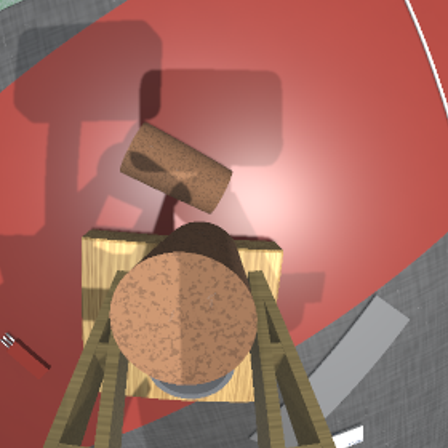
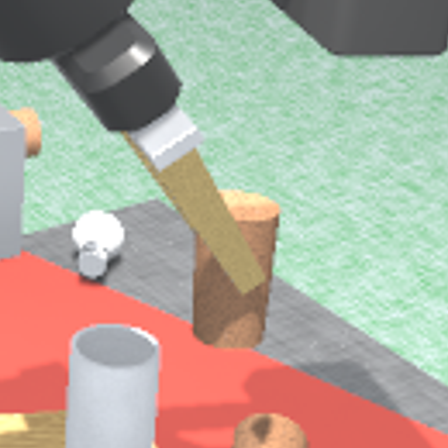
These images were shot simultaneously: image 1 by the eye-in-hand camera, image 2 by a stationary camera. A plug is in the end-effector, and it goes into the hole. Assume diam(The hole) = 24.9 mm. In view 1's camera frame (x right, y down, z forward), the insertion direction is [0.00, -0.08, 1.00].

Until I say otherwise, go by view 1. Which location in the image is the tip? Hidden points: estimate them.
(199, 259)
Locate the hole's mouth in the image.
(191, 365)
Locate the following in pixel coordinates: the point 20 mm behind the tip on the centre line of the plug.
(194, 280)
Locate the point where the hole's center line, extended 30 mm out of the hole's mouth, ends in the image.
(191, 425)
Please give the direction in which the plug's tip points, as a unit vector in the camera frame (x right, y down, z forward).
[0.09, -0.04, 0.99]
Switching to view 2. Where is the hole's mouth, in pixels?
(115, 346)
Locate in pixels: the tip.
(227, 335)
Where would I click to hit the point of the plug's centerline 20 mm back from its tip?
(232, 278)
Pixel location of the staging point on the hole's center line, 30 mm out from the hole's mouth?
(120, 265)
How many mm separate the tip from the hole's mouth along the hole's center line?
1 mm
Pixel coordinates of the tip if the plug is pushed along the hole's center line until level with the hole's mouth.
(227, 338)
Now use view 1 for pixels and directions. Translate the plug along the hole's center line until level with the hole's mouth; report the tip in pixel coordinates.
(199, 258)
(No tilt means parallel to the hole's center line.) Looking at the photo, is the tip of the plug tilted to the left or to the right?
To the right.
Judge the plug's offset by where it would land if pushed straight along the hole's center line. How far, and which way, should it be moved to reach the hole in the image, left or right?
4 mm left
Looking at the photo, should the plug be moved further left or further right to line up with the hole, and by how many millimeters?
Further left, 4 mm
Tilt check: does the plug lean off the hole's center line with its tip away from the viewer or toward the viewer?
Away
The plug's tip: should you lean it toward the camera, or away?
toward
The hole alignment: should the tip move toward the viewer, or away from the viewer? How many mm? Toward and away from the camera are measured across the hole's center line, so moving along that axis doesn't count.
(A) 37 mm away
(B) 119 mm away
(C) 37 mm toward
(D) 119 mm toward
A
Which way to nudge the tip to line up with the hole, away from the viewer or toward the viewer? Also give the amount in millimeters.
Away, 37 mm
